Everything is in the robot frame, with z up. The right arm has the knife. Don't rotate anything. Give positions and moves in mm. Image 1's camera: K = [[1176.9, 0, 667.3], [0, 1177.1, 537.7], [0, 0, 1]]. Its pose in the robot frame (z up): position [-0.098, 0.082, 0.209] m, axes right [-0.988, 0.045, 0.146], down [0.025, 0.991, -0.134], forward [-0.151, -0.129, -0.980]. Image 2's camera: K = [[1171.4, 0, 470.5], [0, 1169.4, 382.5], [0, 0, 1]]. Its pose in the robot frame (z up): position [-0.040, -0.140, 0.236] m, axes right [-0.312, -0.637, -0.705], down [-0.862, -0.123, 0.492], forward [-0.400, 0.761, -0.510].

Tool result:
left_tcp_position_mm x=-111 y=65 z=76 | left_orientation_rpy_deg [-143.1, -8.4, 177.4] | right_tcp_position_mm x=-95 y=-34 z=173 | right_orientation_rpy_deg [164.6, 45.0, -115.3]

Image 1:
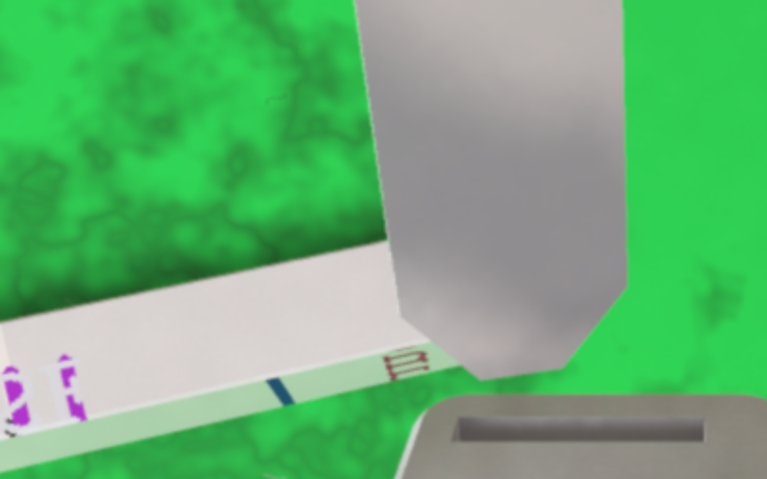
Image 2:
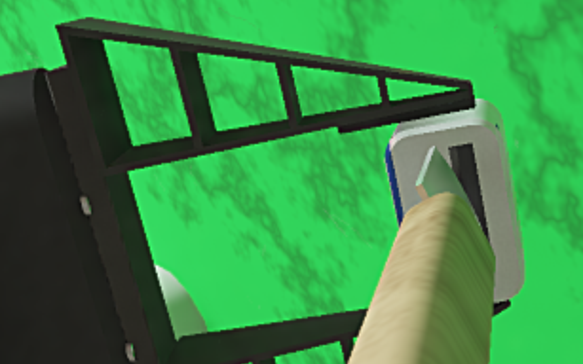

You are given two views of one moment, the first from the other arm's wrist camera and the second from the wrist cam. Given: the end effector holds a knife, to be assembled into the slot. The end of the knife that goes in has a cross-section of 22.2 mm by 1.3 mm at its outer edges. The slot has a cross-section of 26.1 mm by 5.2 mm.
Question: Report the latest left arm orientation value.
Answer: [-143.1, -8.4, 177.4]
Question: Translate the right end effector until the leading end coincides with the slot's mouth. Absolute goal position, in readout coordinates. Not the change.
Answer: x=-101 y=-29 z=168
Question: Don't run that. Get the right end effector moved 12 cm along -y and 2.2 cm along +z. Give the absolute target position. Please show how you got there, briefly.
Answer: Now at x=-95 y=-34 z=173
Move by x=0 y=-120 z=22
x: -95 + 0 = -95
y: -34 - 120 = -154
z: 173 + 22 = 195
Answer: x=-95 y=-154 z=195
